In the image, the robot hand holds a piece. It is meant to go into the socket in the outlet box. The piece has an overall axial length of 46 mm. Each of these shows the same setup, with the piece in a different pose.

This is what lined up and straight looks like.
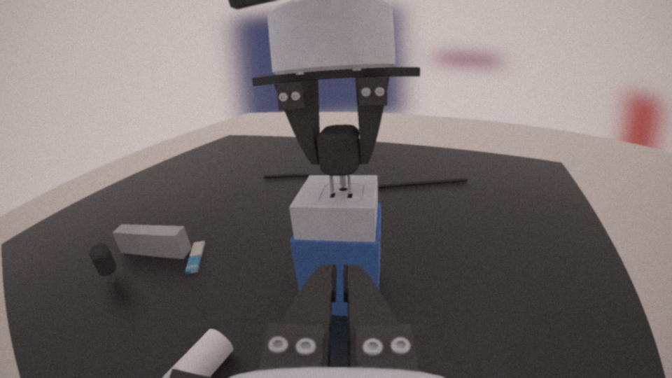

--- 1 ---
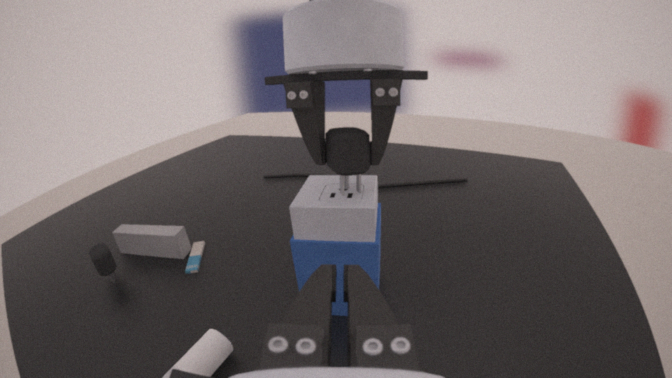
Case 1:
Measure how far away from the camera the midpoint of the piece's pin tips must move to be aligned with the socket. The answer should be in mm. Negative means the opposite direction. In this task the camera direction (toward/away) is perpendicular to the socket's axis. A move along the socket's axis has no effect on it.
-0.7
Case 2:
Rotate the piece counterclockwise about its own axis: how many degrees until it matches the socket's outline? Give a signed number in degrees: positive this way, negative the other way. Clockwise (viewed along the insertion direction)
-25
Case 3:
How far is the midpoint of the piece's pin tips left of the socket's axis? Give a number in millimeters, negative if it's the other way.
-4.7
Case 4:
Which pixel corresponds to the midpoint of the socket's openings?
(342, 192)
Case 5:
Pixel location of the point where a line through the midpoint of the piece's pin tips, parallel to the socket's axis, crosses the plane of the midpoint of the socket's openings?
(348, 191)
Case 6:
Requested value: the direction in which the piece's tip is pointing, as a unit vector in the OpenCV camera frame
[0.04, 0.94, 0.34]
